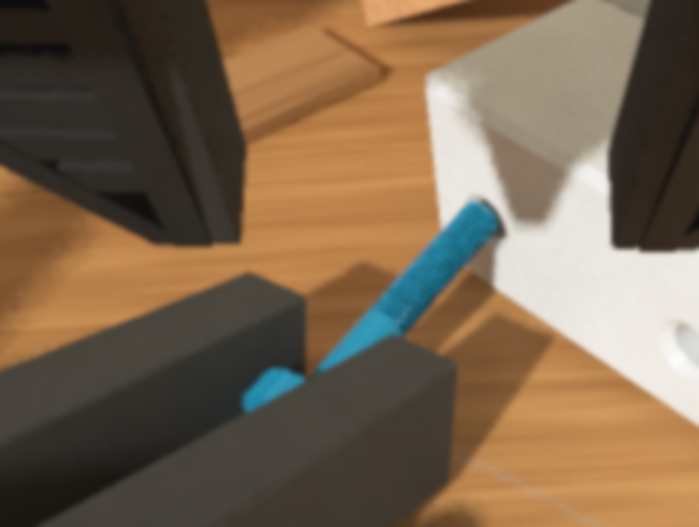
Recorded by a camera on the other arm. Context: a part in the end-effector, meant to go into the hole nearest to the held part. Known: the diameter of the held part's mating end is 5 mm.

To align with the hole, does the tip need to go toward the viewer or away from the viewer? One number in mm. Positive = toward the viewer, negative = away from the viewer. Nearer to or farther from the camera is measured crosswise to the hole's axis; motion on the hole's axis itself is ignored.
-1.0
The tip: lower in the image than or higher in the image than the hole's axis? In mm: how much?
Higher, 0.9 mm
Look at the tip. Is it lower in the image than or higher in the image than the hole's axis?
Higher
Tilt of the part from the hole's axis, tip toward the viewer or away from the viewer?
Away
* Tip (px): [481, 216]
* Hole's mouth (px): [486, 223]
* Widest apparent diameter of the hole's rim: 46 px
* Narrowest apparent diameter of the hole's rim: 23 px
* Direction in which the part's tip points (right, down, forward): [0.56, -0.70, 0.45]
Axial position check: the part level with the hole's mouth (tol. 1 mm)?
Yes
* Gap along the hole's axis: 0.7 mm
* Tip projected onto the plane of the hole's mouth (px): [486, 214]
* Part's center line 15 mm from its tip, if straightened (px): [381, 276]
